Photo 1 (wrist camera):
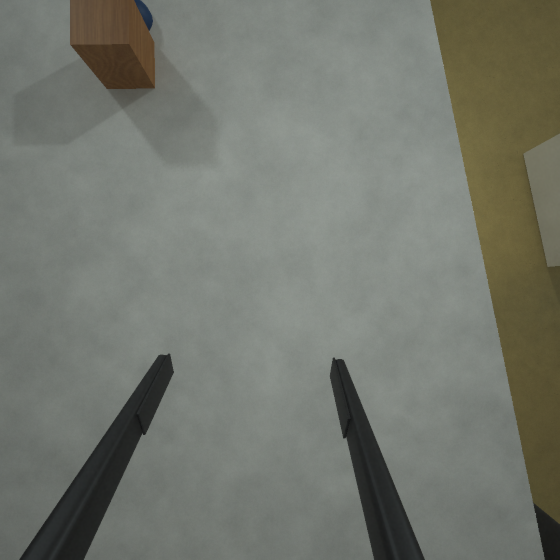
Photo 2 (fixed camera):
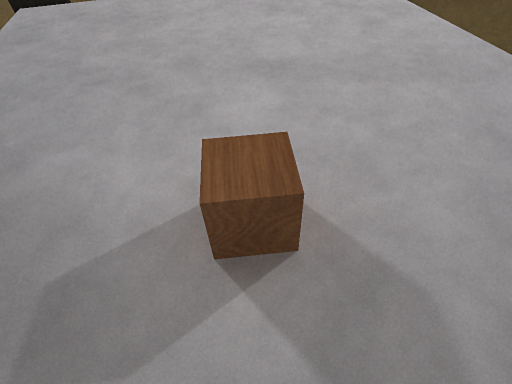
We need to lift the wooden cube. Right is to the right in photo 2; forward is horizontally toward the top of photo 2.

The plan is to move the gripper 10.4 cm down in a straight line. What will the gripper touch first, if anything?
Nothing
